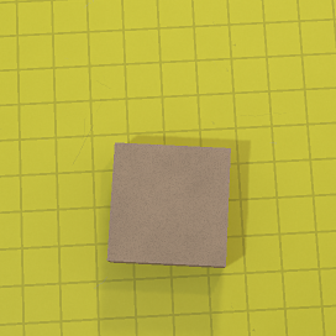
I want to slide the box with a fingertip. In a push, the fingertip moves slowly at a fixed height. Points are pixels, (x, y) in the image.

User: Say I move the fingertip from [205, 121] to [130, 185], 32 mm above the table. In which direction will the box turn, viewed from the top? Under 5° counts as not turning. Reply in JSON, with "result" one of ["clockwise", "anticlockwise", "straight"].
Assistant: {"result": "anticlockwise"}
